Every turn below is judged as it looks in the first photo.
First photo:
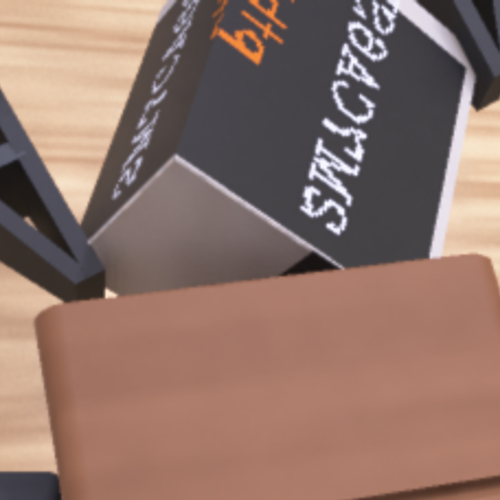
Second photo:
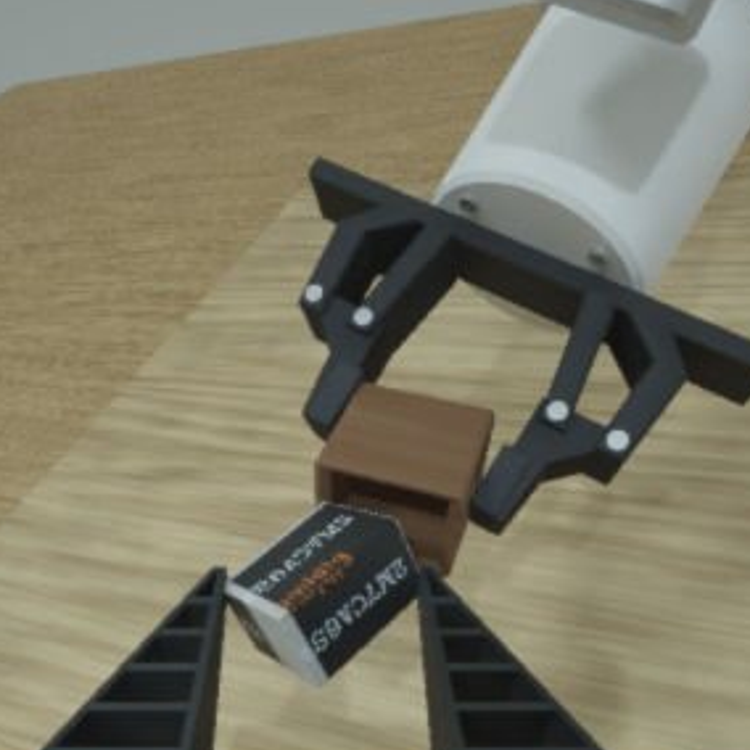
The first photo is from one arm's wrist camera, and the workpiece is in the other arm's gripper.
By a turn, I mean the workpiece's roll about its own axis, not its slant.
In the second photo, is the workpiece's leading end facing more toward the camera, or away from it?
away
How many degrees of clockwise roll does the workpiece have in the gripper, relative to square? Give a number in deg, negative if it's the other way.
35
